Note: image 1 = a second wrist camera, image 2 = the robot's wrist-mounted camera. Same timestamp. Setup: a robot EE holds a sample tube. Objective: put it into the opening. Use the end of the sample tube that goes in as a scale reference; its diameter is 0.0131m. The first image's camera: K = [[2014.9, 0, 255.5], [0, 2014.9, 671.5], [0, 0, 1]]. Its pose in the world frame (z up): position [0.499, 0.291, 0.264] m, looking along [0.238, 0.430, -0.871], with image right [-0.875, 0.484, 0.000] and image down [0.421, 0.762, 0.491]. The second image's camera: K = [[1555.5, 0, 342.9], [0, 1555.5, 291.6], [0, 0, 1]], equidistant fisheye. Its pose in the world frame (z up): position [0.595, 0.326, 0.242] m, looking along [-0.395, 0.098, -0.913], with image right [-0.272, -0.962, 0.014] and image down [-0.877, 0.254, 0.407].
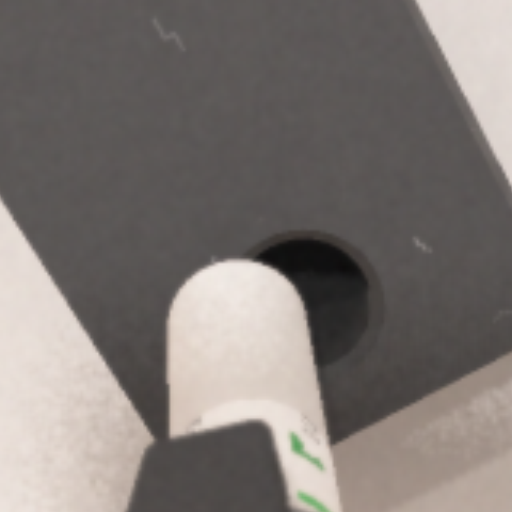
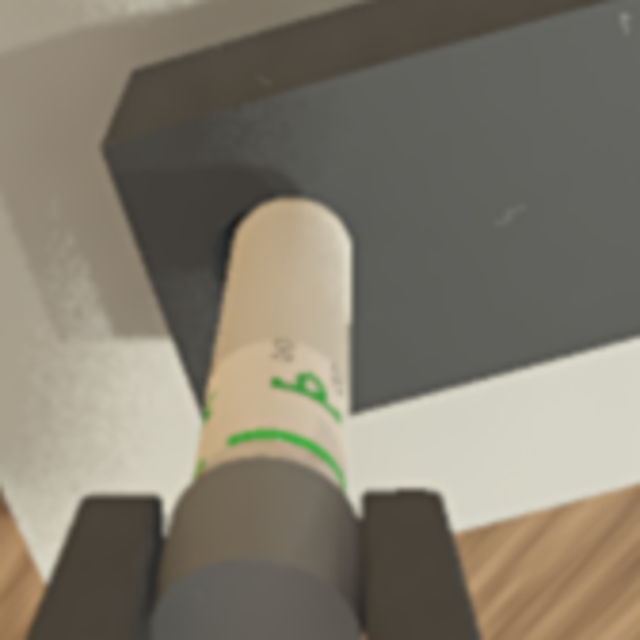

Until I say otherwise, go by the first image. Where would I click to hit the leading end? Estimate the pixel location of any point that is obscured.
(237, 323)

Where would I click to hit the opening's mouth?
(303, 309)

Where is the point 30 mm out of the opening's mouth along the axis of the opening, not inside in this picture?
(310, 425)

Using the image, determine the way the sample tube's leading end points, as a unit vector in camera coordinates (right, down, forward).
[-0.04, -0.50, 0.86]

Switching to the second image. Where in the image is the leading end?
(292, 249)

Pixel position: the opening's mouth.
(267, 266)

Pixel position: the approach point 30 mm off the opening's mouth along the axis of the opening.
(258, 381)

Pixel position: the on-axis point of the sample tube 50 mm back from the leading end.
(268, 496)

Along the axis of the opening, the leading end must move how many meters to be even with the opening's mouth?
0.0090 m

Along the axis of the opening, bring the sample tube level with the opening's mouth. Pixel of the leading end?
(293, 220)

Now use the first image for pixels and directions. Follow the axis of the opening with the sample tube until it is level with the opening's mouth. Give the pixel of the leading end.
(237, 292)

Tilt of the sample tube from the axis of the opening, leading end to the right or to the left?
Left

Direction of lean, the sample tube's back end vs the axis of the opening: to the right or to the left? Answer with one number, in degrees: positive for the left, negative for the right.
-2

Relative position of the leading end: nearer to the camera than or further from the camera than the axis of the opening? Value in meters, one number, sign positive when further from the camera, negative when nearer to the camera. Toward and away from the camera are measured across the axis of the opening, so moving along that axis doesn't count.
-0.0019

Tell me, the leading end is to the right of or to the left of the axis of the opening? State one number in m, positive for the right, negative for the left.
-0.0064

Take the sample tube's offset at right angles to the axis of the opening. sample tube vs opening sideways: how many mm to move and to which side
6.4 mm, right

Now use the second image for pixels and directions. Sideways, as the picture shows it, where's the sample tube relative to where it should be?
Too far right

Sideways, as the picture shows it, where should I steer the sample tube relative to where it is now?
Further left

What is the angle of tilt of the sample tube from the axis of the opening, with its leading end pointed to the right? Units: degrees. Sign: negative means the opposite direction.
1

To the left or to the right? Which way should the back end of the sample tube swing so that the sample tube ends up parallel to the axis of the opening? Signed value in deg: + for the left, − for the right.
-1
